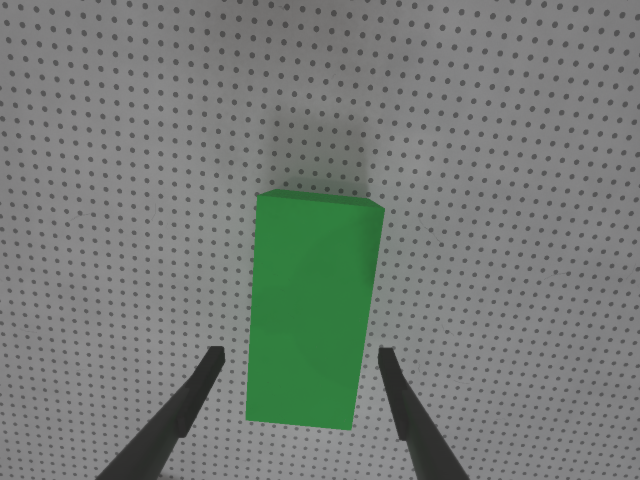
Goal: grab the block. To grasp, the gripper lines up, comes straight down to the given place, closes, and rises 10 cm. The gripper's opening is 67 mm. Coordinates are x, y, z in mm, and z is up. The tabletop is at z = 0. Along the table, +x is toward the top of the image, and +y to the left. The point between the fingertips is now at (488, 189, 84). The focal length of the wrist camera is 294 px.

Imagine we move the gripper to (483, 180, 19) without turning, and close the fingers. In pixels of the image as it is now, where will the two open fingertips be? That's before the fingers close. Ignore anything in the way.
(272, 301) and (374, 302)

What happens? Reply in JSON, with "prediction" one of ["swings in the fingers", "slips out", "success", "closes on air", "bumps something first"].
{"prediction": "bumps something first"}

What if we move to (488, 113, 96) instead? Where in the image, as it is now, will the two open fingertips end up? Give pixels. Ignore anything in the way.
(405, 374) and (577, 375)

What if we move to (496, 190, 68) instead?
(232, 320) and (370, 321)

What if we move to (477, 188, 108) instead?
(208, 419) and (391, 421)

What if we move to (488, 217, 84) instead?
(162, 353) and (313, 354)
